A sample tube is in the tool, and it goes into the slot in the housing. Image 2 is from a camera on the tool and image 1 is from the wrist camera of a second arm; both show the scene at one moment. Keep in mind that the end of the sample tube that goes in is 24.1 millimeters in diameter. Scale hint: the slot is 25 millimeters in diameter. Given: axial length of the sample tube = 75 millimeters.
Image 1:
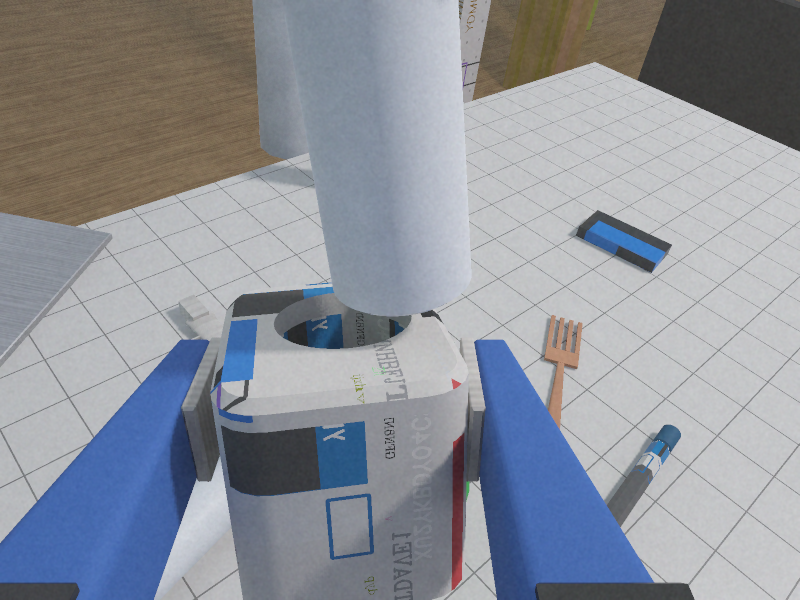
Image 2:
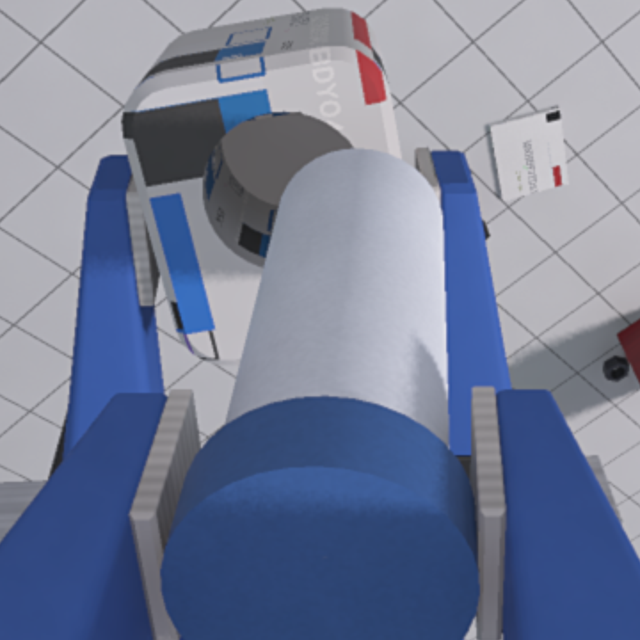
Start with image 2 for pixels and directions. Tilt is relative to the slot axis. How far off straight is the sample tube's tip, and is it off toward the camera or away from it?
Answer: 9°, toward the camera

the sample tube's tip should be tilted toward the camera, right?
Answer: no

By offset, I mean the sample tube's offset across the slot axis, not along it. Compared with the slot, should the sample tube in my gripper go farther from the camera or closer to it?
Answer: It should go closer to the camera.

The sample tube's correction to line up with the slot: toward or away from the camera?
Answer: Toward

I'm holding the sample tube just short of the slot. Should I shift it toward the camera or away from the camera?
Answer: I should shift it toward the camera.

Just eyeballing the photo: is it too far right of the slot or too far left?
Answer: It's too far right.

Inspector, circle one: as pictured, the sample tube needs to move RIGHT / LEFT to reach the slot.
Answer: Left

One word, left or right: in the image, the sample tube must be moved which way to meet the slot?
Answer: left

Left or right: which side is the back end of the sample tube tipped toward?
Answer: Left
